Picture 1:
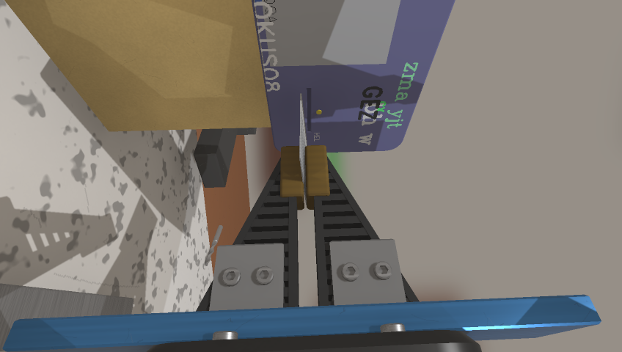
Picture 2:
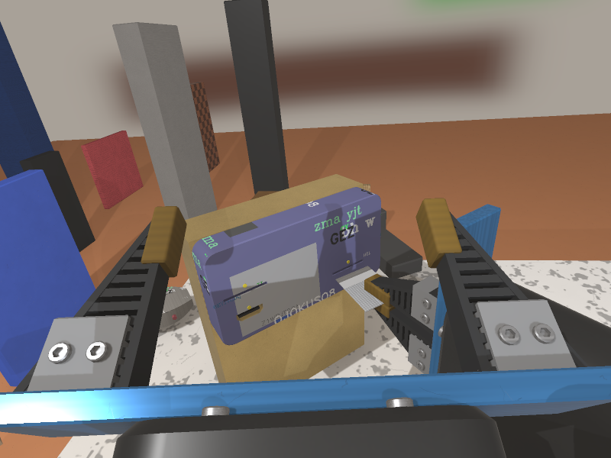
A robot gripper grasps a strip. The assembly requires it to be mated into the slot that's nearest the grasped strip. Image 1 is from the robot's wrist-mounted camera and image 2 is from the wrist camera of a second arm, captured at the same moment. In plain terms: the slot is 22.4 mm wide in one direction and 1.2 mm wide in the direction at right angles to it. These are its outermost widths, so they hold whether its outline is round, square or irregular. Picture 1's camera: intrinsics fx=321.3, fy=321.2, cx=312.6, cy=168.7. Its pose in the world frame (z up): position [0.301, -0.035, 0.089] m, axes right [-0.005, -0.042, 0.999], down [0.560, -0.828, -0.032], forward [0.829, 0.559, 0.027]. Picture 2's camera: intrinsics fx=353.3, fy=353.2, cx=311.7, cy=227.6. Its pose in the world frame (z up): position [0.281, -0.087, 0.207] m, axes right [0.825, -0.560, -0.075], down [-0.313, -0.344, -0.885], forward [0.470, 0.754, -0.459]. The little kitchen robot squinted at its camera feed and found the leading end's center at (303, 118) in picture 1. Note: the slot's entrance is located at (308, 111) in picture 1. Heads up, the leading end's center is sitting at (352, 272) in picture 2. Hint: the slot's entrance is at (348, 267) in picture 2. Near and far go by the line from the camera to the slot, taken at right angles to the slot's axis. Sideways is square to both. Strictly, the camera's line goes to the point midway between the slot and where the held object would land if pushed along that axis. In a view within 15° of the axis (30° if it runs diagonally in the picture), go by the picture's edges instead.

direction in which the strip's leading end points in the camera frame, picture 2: [-0.43, -0.41, 0.80]
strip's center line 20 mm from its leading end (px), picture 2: (371, 291)
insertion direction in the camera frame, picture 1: [-0.04, -0.83, 0.56]
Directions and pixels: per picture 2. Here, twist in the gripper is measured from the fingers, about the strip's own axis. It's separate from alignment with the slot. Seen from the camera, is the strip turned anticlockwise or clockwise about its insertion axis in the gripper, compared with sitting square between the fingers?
Anticlockwise
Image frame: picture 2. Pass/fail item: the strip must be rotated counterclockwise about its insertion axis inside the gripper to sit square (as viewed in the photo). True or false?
False
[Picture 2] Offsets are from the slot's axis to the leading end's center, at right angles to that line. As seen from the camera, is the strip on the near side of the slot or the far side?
far
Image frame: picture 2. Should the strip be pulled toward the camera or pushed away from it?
pulled
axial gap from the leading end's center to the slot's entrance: 3.6 mm
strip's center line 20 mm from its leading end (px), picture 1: (303, 158)
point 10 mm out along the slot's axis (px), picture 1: (309, 132)
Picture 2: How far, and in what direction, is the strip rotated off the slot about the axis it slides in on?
3.9 degrees counterclockwise
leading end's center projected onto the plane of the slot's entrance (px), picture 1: (303, 111)
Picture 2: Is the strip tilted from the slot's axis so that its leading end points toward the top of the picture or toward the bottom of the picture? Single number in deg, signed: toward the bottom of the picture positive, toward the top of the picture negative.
-7.1
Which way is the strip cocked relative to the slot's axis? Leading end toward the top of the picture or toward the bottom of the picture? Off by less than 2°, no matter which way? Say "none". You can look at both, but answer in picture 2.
up
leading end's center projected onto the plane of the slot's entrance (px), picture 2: (348, 270)
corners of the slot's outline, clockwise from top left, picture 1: (306, 88), (310, 88), (310, 131), (307, 131)
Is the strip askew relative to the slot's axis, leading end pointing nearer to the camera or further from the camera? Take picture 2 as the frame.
further
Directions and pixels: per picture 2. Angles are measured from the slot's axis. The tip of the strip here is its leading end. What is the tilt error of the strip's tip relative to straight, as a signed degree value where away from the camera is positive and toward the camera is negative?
+4.7°
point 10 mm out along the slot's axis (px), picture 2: (359, 274)
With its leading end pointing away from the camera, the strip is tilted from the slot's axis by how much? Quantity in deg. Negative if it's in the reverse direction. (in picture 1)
8.4
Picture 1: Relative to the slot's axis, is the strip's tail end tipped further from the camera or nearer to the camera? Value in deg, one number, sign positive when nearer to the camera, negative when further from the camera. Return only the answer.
8.4
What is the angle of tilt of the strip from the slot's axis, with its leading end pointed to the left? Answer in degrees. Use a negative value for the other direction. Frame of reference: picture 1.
-1.3
